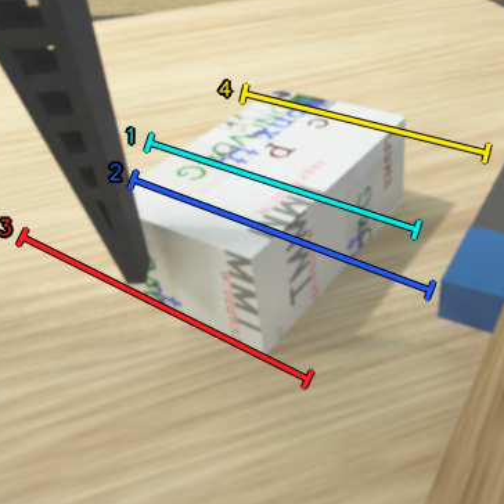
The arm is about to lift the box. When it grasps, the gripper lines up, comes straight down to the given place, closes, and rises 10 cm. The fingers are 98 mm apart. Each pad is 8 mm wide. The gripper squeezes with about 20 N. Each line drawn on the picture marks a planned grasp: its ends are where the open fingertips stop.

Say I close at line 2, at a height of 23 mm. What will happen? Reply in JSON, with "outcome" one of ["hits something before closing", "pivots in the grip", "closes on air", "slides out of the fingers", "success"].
{"outcome": "success"}
